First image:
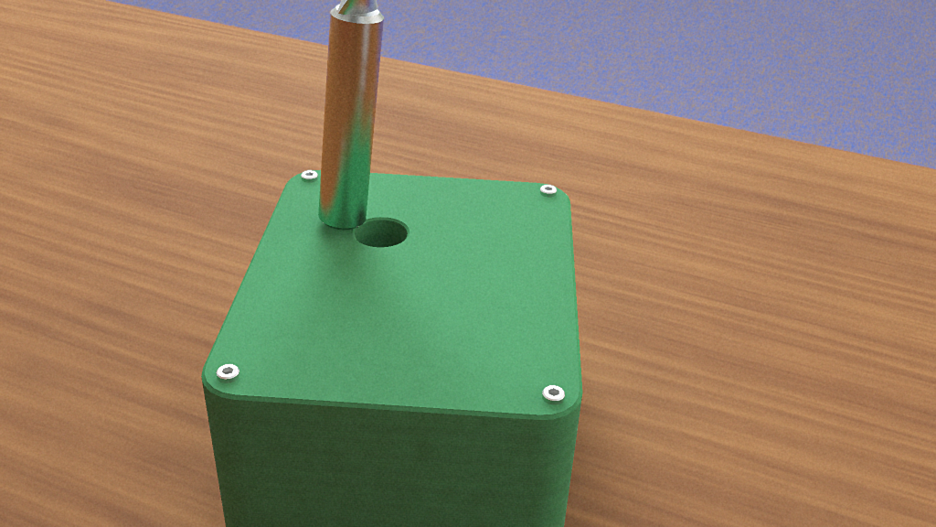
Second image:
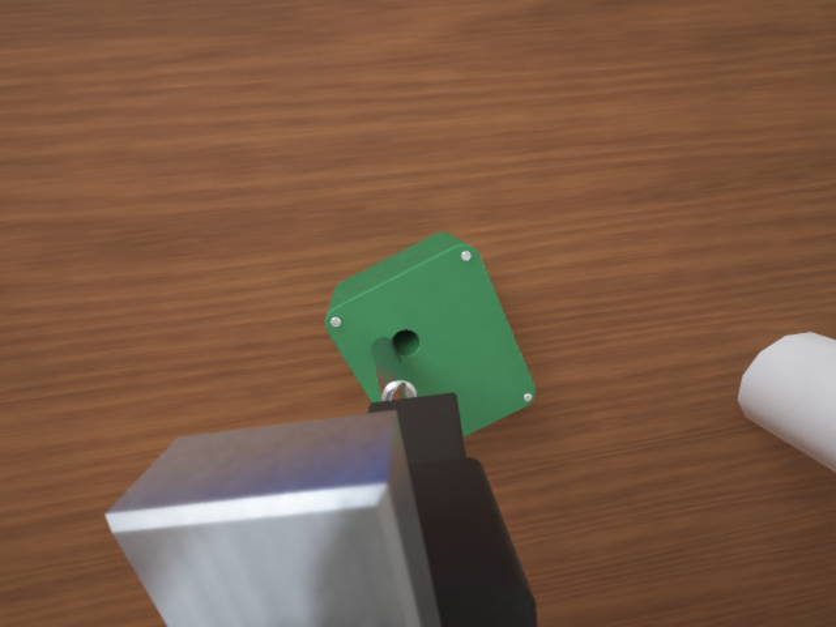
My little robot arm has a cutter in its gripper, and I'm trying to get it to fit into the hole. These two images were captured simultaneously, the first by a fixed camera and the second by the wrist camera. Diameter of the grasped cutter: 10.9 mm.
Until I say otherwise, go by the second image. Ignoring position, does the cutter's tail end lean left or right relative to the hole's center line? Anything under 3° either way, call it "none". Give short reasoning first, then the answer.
Leading end at (383, 348)
30 mm back along its center line: (392, 375)
If it were straight, that would be at (387, 383)
The difference has a component of 6.2 px right
At about 2.87 px/mm, that's 6.2 / 2.87 = 2.2 mm
Its tail end leans asin(2.2 / 30) = 4° that way, so its leading end points left
Final answer: Right
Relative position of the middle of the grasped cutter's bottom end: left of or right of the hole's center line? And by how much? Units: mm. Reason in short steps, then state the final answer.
Leading end at (383, 348), hole at (405, 343)
Gap along the axis ≈ 0.6 mm
Pushed straight in, it lands at (383, 348)
Its miss has a component of 23.0 px left
Scale that way ≈ 2.34 px/mm
Offset = 23.0 / 2.34 = 9.8 mm
Final answer: Left, 9.8 mm
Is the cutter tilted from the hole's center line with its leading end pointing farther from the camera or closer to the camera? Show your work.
If it were straight, the cutter would be seen about 24° from end-on
It's seen about 19° from end-on
Its tail end leans 24 - 19 = 5° closer to the camera, so its leading end points farther from the camera
Final answer: Farther
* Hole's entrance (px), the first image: (381, 231)
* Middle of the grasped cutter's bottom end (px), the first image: (342, 220)
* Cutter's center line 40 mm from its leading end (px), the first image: (354, 52)
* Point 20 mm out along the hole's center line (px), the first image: (379, 153)
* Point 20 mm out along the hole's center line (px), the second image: (411, 364)
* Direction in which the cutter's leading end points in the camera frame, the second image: [-0.18, -0.23, 0.96]
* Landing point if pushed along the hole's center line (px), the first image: (342, 222)
